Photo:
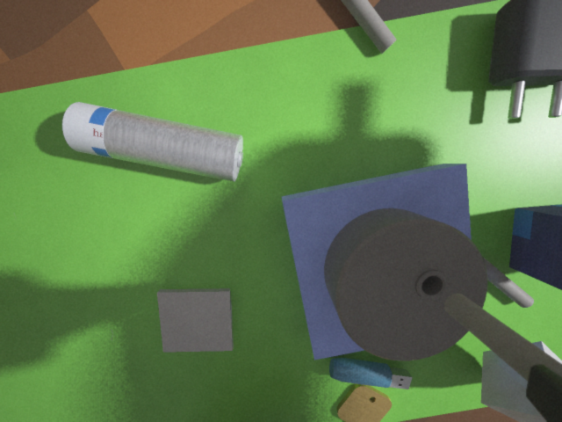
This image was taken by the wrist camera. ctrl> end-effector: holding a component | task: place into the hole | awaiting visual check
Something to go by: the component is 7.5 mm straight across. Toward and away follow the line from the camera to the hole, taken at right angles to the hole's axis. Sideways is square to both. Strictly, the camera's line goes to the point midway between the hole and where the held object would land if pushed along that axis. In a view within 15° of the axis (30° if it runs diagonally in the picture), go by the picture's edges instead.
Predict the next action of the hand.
It's lined up and straight, so slide it straight in.
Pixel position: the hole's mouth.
[433, 286]
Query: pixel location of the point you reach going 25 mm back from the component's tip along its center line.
[529, 361]
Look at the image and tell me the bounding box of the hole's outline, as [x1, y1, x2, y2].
[422, 276, 443, 296]
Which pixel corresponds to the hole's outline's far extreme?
[440, 292]
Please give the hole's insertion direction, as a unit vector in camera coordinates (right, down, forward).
[-0.02, -0.20, 0.98]
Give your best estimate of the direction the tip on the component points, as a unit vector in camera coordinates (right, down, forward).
[-0.04, -0.21, 0.98]
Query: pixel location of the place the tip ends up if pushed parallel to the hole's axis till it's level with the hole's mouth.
[433, 286]
